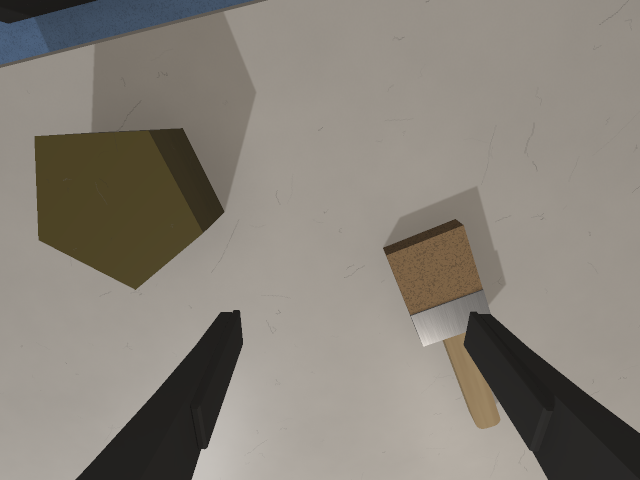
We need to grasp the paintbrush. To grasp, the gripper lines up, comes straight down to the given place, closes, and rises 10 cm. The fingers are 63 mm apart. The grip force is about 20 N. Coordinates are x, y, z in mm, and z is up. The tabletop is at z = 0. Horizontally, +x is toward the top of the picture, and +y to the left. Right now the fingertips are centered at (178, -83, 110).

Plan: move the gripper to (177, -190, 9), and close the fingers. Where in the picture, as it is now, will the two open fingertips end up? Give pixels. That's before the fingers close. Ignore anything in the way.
(468, 222) and (578, 223)

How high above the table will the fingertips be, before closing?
9 mm

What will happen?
A finger hits the paintbrush on the way in.

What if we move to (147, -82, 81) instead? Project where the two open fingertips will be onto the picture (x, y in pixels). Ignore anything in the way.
(262, 348) and (421, 349)

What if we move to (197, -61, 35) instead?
(228, 197) and (360, 198)

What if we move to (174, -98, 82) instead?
(300, 289) and (472, 290)
